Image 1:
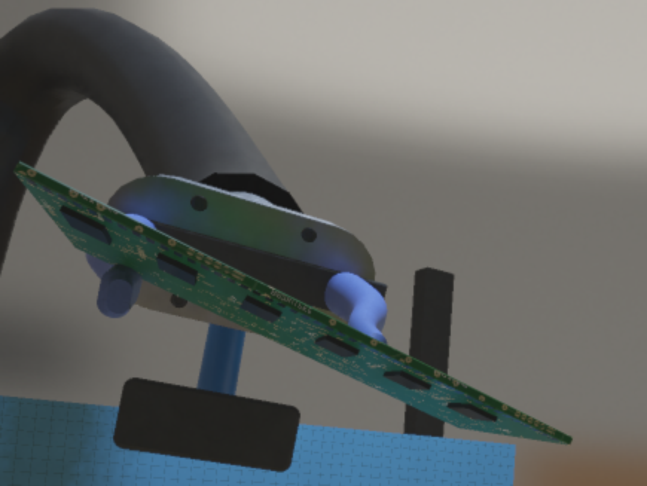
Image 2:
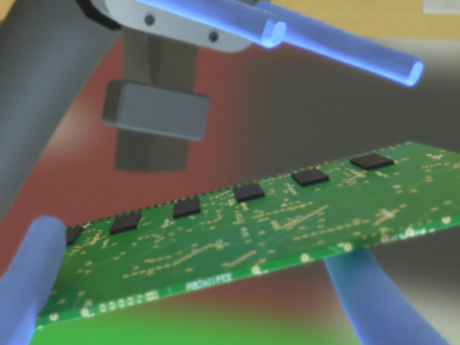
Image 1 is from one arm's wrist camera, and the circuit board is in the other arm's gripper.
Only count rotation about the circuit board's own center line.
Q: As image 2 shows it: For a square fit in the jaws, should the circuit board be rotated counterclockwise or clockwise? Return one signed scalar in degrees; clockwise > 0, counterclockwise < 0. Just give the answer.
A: 13.4
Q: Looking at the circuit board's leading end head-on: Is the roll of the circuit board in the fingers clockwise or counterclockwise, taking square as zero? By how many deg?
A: 13.4° clockwise
